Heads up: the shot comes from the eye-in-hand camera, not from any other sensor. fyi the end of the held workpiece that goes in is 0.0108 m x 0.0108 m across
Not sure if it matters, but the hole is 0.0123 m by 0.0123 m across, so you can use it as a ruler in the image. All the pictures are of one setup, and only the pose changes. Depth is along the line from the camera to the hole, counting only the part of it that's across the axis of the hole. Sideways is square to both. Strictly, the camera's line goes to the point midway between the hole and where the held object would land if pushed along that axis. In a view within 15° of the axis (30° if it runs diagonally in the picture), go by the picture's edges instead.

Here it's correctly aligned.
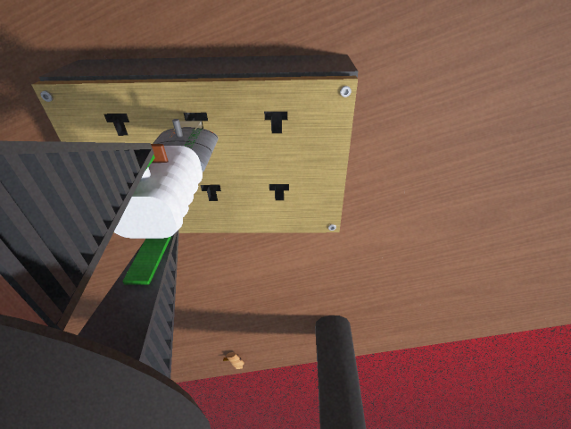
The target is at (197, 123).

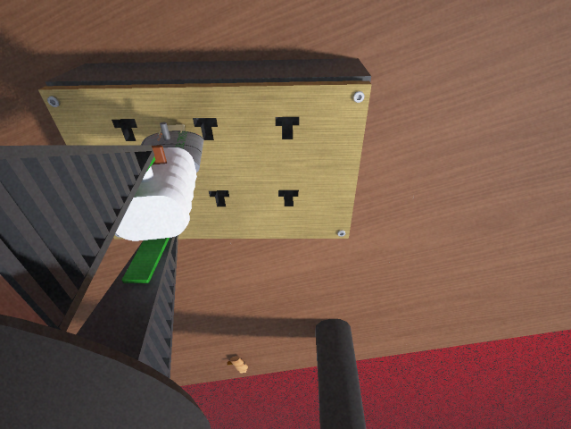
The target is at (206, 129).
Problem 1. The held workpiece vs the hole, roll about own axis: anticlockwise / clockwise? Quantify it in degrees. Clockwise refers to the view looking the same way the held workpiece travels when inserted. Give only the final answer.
0.7° clockwise
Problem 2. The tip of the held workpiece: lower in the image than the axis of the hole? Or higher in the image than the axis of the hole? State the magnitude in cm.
0.08 cm lower
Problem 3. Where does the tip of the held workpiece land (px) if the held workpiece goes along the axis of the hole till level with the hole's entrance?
(178, 130)
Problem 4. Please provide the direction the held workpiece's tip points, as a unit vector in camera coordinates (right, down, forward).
[-0.15, -0.60, 0.78]

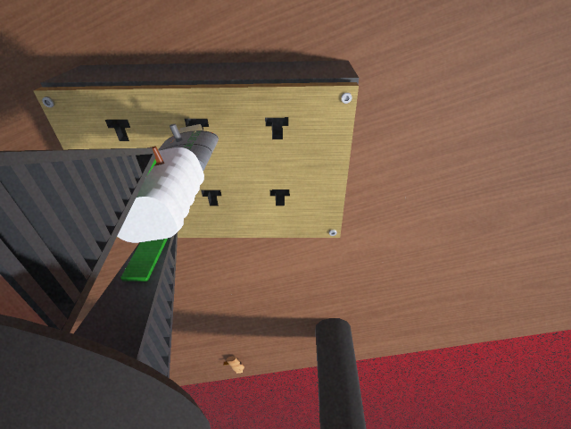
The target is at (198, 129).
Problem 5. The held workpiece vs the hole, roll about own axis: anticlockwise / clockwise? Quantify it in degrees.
10.6° anticlockwise
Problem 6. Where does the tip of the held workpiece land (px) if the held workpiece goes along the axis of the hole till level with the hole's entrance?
(198, 129)
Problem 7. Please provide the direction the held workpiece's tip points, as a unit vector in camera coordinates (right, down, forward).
[0.03, -0.61, 0.79]
